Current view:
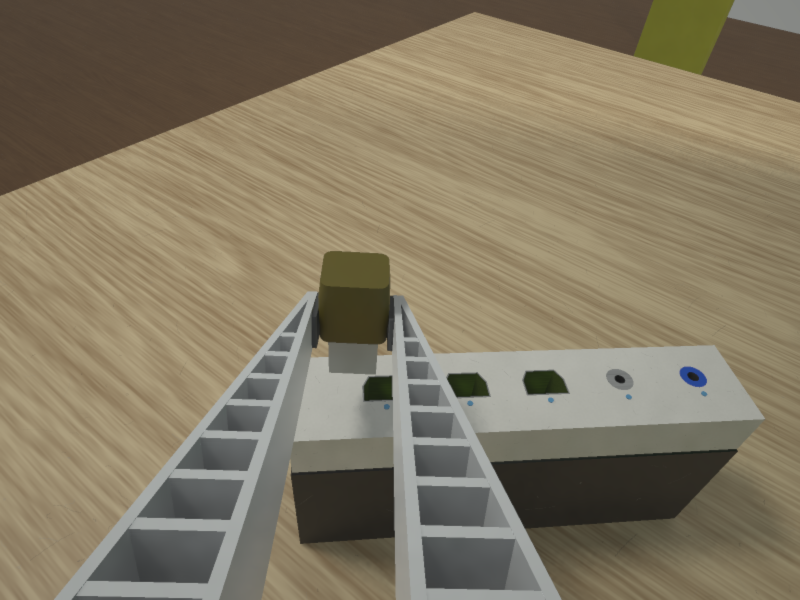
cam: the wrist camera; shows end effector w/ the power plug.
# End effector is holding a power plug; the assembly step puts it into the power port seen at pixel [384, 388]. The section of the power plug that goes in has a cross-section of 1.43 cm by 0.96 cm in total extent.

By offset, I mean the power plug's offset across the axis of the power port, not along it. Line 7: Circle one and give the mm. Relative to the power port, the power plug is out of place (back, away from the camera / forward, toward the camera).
Forward, toward the camera, 4 mm

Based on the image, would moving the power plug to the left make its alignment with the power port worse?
Yes

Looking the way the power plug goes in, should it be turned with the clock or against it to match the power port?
Against it

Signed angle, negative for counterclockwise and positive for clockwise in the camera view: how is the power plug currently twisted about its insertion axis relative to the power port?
5.4°
